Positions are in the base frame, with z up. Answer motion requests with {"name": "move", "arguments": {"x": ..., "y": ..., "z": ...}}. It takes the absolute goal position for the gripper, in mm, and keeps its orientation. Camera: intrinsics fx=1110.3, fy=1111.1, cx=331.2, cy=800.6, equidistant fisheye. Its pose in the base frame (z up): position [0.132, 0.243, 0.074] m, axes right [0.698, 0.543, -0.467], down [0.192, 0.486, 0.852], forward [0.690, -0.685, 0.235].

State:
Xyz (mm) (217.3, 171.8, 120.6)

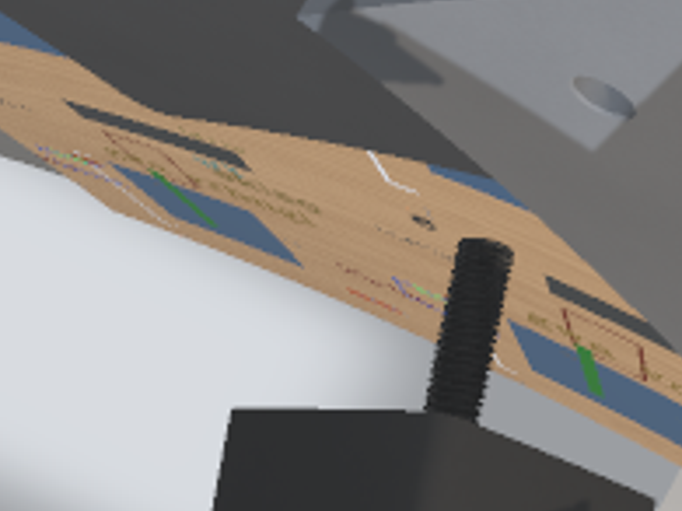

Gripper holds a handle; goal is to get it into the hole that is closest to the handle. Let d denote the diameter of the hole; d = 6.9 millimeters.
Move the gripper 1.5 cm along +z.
{"name": "move", "arguments": {"x": 217.3, "y": 171.8, "z": 135.6}}
